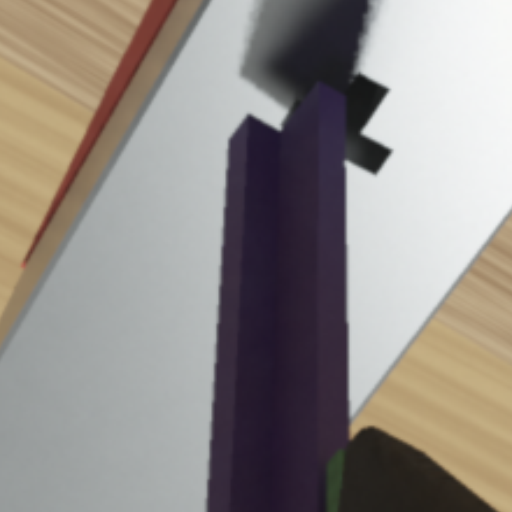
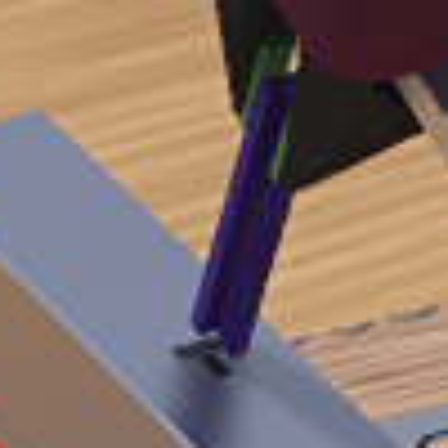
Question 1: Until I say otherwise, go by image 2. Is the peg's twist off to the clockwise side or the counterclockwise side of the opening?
clockwise

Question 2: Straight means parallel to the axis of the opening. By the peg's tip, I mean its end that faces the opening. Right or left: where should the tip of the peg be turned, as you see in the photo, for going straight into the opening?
right

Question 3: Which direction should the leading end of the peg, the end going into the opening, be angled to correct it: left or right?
right

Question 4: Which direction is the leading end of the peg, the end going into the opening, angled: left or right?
left

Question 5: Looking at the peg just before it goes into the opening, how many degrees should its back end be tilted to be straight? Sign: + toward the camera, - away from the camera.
-15°

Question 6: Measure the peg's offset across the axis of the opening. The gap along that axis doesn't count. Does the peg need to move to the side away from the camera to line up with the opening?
No

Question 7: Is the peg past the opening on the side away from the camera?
Yes

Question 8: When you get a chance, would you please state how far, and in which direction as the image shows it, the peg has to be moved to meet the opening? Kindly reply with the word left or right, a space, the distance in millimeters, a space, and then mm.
left 1.6 mm
